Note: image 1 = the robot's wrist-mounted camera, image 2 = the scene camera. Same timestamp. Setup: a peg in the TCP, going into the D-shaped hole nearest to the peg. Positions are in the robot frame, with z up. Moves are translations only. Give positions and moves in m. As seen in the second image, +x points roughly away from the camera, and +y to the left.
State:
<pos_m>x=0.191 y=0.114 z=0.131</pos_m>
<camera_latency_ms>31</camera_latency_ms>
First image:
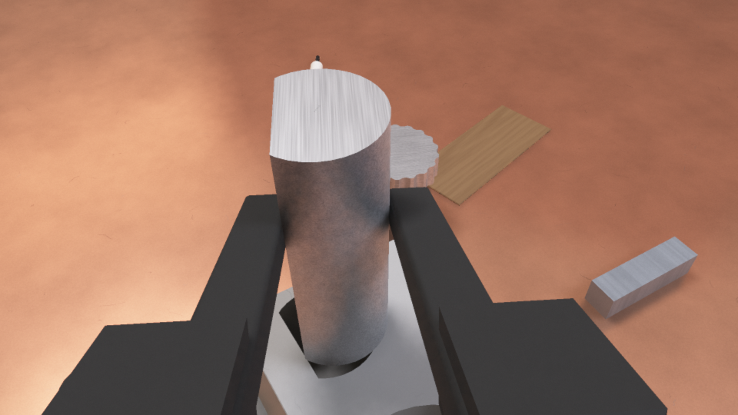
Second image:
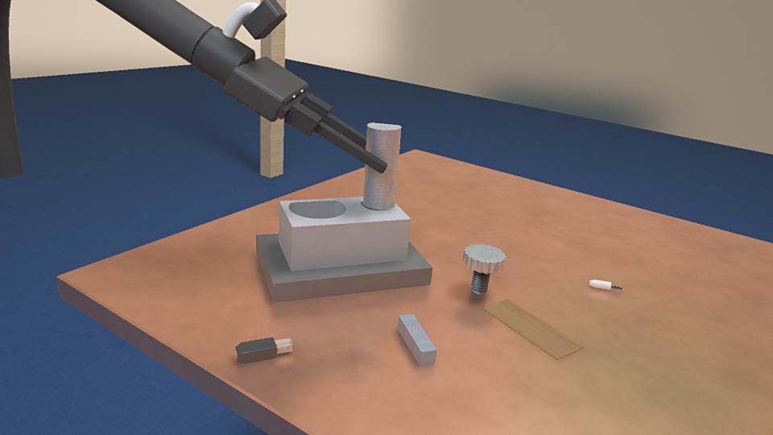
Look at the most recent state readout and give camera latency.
31 ms
